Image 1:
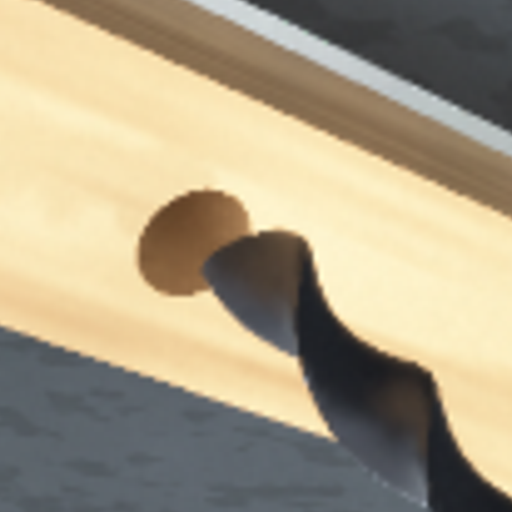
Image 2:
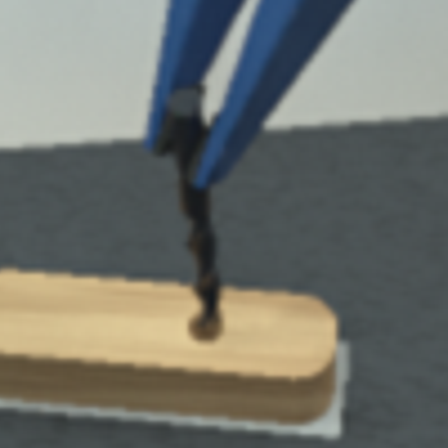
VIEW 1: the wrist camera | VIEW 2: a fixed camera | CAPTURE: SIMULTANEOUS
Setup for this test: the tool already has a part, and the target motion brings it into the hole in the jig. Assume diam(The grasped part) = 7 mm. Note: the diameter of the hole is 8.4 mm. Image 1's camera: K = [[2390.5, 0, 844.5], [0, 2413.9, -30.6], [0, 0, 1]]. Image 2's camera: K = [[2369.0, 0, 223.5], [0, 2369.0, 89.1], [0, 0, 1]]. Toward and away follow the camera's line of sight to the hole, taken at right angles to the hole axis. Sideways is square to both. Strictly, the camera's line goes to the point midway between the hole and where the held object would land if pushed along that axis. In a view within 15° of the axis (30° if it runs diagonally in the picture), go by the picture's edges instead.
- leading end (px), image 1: [249, 254]
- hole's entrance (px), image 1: [194, 243]
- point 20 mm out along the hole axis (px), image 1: [314, 391]
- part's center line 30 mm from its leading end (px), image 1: [464, 496]
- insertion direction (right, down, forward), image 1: [-0.58, -0.39, 0.71]
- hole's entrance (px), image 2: [206, 326]
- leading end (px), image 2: [209, 320]
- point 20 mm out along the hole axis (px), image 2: [202, 279]
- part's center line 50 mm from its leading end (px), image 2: [195, 196]
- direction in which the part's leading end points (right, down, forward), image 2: [0.05, 0.59, 0.81]
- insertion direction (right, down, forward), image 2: [0.03, 0.59, 0.80]
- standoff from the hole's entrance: 8.0 mm
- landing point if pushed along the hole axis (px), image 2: [210, 339]
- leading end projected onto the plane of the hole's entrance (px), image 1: [203, 199]

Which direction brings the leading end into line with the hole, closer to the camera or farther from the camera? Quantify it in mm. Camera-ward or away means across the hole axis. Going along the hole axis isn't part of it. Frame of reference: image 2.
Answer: farther, 3.3 mm

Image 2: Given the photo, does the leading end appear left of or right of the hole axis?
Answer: right

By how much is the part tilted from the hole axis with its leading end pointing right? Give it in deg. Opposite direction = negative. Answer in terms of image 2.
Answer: 1.0
